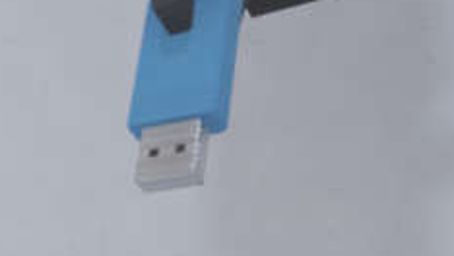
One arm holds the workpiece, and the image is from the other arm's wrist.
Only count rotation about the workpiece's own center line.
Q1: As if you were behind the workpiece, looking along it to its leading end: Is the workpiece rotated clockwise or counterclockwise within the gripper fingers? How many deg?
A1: 0°
